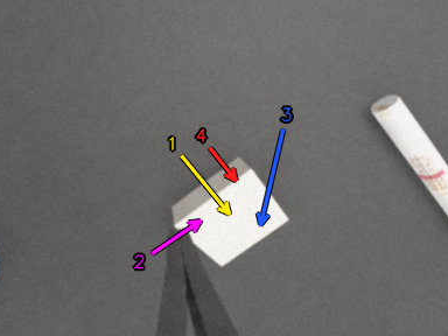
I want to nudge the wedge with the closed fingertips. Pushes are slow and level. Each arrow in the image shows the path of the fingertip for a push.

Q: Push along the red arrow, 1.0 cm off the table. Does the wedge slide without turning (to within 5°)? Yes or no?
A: No
